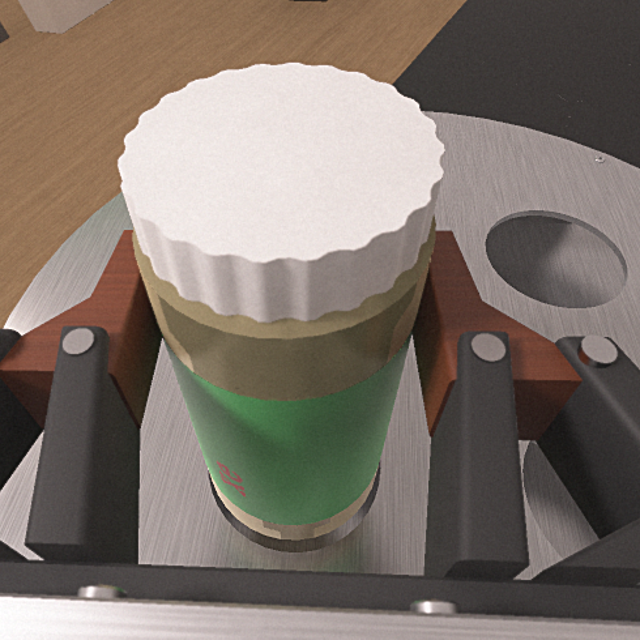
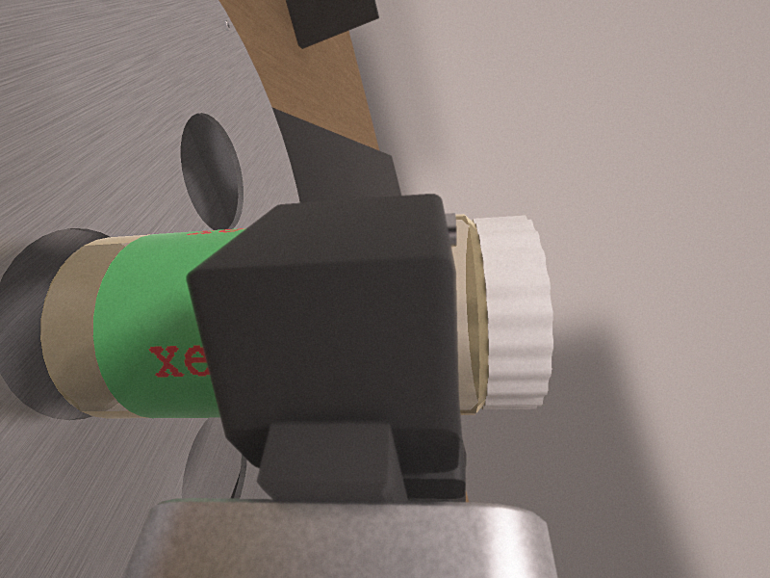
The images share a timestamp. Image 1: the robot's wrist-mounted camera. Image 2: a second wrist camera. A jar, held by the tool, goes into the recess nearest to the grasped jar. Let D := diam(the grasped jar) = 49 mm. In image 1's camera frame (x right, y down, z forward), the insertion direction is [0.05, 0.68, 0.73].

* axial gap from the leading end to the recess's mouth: 9 mm
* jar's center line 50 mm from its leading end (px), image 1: [288, 359]

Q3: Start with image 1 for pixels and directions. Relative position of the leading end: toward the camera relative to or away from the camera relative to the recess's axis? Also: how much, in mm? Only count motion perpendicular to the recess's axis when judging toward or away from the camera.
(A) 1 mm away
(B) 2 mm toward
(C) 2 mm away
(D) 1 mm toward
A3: B

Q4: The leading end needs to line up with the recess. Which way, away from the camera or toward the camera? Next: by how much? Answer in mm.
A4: away, 2 mm
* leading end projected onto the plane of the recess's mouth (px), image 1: [293, 462]
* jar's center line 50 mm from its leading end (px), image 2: [292, 319]
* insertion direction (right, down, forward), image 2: [-0.99, 0.05, 0.12]
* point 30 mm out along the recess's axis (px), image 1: [291, 411]
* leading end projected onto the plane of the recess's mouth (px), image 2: [88, 327]
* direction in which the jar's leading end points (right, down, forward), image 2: [-0.99, 0.05, 0.11]
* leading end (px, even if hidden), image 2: [119, 326]
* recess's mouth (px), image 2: [92, 322]
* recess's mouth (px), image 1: [293, 456]
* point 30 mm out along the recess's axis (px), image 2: [191, 318]
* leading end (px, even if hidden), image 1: [292, 450]

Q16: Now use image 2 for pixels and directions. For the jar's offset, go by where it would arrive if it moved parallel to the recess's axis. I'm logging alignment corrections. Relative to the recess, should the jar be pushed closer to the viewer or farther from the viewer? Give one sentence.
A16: It should be pushed farther from the viewer.

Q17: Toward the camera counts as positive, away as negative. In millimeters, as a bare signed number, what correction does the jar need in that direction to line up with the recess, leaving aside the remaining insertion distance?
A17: -1
